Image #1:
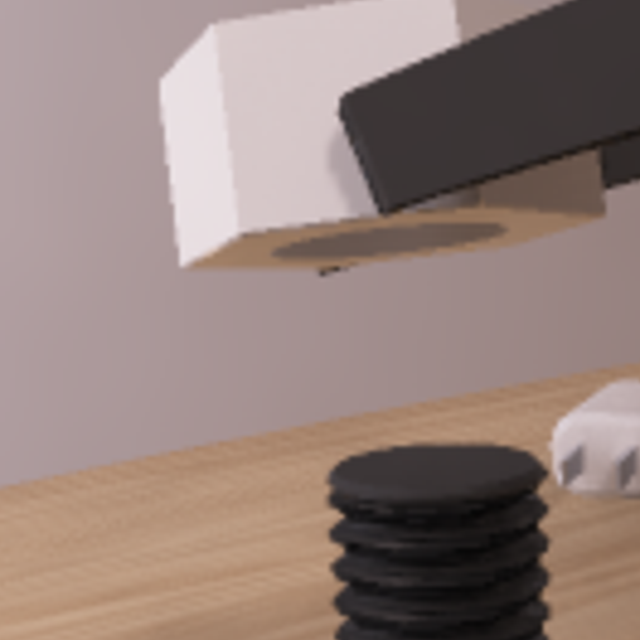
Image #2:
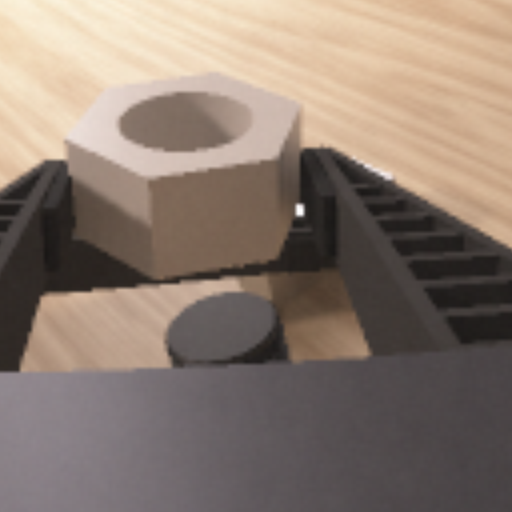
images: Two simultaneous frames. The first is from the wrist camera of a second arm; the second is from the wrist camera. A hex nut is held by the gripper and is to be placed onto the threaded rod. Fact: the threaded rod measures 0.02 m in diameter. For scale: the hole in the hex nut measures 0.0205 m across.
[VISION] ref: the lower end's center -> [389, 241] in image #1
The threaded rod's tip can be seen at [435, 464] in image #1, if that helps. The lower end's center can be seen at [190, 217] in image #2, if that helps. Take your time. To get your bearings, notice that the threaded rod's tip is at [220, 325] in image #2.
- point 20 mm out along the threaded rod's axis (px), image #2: [192, 225]
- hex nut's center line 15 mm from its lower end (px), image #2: [186, 132]
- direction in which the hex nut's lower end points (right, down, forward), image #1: [0.11, 0.98, 0.13]
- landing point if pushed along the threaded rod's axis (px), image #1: [404, 467]
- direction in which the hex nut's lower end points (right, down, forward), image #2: [0.06, 0.90, 0.42]
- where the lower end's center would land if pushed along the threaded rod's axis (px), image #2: [218, 315]
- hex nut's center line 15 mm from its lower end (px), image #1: [367, 71]
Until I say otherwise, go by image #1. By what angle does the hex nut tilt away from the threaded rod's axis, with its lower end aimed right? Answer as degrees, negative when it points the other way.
+3
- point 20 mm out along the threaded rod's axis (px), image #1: [422, 236]
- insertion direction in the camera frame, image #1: [0.10, 0.94, 0.32]
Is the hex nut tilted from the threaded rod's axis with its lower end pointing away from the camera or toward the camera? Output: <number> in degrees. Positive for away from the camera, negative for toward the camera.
-11
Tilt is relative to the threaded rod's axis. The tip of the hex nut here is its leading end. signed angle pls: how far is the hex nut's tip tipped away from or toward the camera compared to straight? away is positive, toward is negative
-11°
